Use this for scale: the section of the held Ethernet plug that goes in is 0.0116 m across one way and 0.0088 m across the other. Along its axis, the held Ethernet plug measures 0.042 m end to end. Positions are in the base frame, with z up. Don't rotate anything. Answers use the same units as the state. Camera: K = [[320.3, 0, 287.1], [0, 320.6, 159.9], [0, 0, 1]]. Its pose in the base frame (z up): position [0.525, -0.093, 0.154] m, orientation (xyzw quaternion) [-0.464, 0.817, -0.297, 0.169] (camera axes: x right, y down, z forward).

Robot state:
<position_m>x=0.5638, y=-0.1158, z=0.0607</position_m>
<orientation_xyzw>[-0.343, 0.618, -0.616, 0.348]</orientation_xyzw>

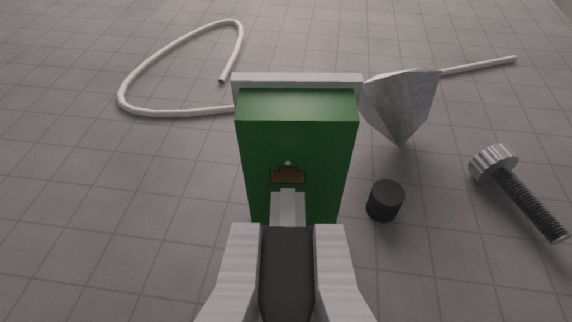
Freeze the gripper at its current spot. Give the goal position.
x=0.5638, y=-0.1158, z=0.0607
